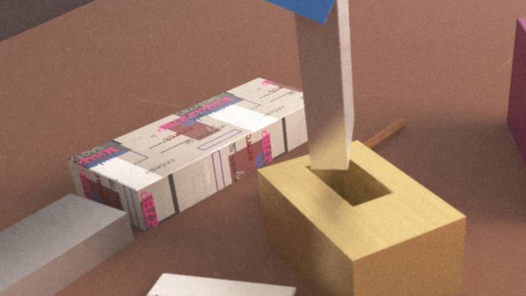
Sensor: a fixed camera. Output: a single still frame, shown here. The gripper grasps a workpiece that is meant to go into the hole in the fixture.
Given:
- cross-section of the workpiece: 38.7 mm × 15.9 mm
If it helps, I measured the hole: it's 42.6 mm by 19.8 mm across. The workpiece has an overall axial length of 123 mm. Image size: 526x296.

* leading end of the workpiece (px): (333, 143)
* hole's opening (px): (347, 178)
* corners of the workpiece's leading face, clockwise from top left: (320, 119), (354, 120), (347, 169), (310, 169)
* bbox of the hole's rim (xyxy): [305, 154, 392, 205]
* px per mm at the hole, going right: 2.3
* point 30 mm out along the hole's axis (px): (344, 116)
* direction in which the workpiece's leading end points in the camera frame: [0.01, 0.77, 0.64]
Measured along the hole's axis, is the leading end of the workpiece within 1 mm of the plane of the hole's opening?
no
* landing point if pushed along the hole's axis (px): (334, 167)
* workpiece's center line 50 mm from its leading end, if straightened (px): (328, 33)
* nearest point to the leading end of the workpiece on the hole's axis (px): (346, 154)
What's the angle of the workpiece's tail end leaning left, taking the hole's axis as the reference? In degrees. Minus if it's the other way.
1
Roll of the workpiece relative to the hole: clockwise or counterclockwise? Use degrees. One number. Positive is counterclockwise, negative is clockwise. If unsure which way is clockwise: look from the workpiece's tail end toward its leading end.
-36
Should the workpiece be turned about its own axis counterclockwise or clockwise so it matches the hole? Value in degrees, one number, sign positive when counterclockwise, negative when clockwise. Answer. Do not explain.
36
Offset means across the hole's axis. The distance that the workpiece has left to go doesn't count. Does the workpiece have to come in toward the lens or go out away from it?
in
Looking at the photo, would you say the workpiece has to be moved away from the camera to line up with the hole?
No
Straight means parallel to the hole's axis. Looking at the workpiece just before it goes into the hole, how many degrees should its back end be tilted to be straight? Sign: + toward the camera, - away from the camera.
-8°
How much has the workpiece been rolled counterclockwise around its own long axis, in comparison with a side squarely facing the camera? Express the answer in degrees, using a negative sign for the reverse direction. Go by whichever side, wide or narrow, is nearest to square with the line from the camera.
-8
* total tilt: 8°
